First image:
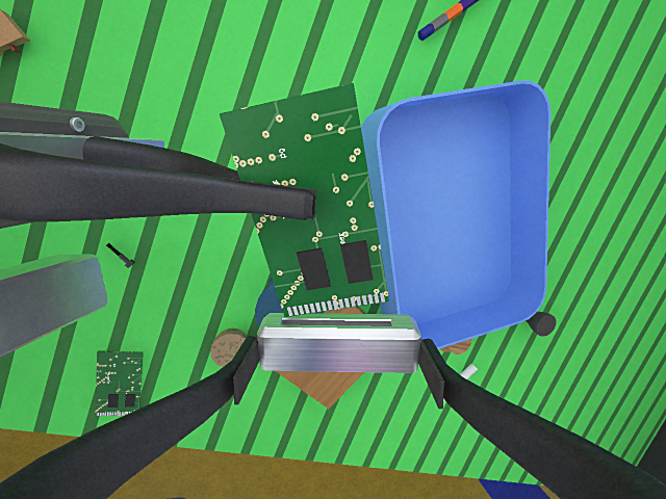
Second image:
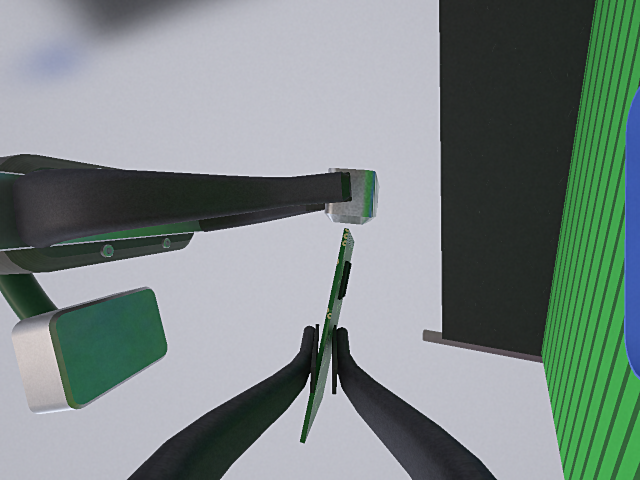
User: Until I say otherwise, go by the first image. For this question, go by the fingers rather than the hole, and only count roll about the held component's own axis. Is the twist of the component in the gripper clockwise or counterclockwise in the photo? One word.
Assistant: counterclockwise
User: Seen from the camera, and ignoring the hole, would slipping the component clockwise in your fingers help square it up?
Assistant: Yes
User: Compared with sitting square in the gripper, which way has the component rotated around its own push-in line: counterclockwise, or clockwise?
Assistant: It has rotated counterclockwise, by 8 degrees.
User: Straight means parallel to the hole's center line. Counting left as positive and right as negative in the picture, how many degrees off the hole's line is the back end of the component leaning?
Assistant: 12°
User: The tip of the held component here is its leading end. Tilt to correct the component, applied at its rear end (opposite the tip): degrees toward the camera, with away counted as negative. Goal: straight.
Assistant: -5°
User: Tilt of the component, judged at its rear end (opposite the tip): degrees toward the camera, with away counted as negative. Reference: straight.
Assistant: 5°
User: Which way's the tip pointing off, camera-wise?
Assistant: Away from the camera.
